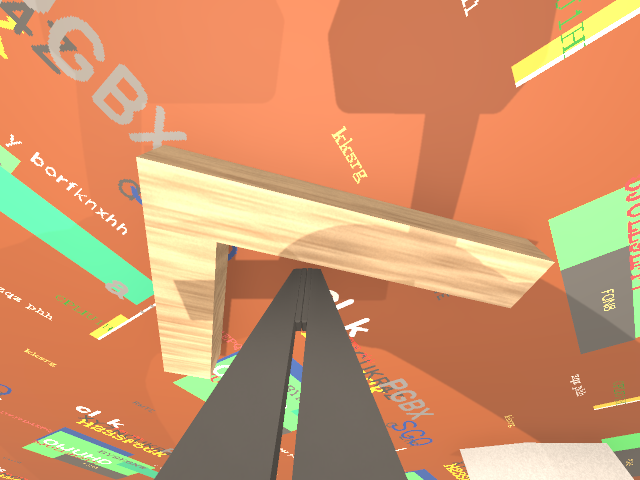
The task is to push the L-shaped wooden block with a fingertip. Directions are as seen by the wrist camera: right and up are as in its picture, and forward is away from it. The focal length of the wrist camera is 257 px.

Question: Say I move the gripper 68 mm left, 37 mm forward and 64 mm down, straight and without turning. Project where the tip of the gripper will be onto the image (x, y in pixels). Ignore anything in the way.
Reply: (193, 373)

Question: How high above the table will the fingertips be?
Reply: 12 mm

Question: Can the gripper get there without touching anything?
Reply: No.

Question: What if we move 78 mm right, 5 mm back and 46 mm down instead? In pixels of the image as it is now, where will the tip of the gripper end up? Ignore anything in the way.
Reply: (491, 382)

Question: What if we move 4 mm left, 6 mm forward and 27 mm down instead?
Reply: (299, 328)

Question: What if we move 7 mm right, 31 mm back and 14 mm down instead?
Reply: (325, 327)
